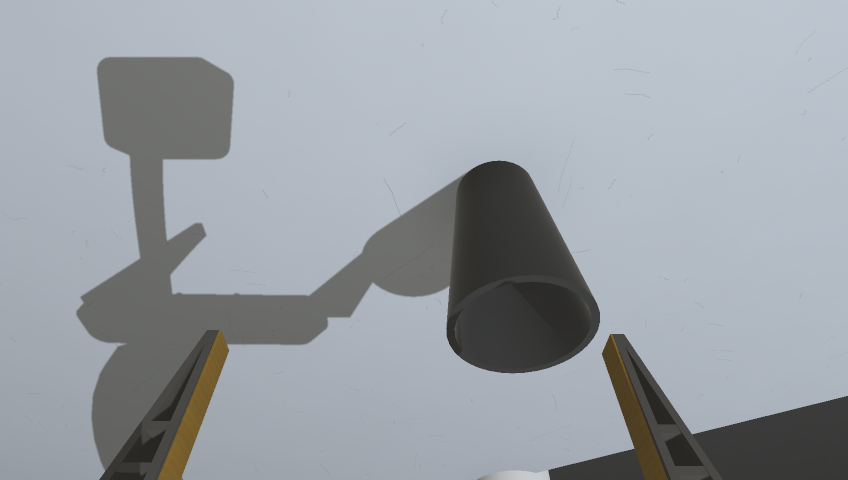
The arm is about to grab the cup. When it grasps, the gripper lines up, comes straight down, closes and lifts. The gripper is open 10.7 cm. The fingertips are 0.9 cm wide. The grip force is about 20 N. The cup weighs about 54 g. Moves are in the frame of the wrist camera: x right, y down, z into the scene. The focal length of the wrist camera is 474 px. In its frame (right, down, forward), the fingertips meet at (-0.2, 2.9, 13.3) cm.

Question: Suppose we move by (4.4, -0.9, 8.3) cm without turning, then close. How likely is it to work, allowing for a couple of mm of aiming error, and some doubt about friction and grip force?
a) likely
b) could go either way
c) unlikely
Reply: a

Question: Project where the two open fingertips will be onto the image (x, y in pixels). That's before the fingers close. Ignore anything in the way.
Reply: (398, 281) and (632, 283)

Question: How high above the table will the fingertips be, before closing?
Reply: 7.1 cm

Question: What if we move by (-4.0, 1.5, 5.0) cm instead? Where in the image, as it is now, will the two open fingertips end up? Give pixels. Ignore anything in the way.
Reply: (175, 351) and (452, 354)

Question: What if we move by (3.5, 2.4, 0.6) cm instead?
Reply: (354, 417) and (717, 419)
